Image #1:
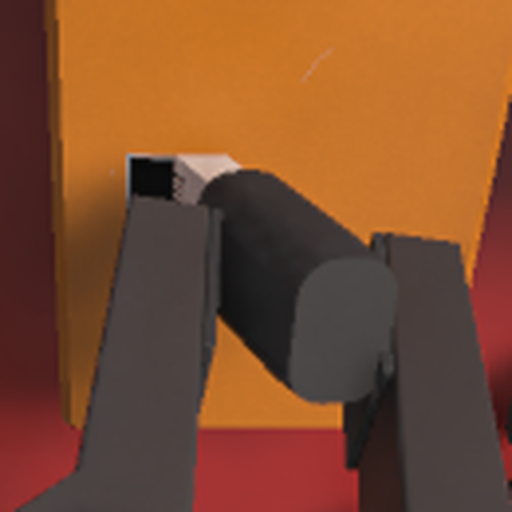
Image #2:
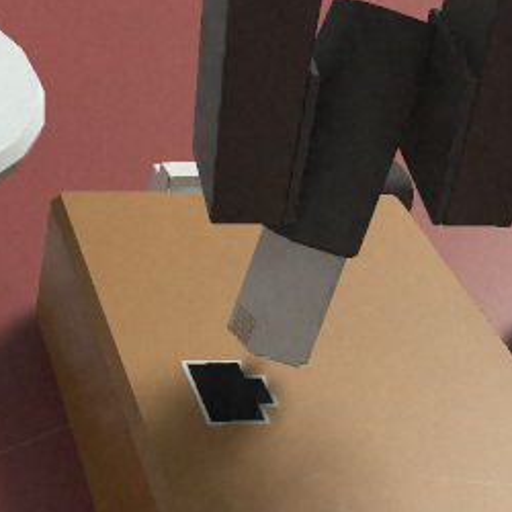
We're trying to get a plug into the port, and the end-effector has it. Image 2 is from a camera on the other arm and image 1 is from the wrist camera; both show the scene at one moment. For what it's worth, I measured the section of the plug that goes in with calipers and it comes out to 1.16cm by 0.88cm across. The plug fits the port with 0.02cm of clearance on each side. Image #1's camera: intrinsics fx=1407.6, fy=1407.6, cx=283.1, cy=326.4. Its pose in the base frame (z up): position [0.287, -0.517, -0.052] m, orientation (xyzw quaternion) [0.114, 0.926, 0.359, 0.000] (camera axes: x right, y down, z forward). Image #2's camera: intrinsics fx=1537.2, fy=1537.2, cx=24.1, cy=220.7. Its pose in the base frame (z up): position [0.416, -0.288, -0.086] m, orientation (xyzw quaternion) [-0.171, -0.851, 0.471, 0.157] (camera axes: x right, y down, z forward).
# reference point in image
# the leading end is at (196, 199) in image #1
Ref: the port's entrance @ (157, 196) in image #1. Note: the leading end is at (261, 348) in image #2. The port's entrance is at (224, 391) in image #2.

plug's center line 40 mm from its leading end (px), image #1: (324, 315)
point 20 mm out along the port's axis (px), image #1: (159, 297)
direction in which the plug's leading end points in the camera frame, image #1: [-0.38, -0.37, 0.85]
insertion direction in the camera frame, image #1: [-0.08, -0.66, 0.74]
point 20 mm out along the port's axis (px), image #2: (253, 257)
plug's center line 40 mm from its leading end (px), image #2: (372, 47)
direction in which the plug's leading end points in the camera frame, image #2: [-0.32, 0.94, 0.14]
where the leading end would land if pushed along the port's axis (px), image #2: (254, 376)
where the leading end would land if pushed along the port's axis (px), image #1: (195, 178)
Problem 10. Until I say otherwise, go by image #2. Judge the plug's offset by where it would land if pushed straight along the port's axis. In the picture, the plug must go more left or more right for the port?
More left
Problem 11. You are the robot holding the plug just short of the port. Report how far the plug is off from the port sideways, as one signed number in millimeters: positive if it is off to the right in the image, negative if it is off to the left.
+3 mm
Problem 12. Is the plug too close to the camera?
No.
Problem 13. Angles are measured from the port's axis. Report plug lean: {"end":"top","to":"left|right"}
{"end":"top","to":"right"}
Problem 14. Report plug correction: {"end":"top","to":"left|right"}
{"end":"top","to":"left"}
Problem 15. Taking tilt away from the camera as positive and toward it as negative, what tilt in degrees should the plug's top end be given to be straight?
-24°
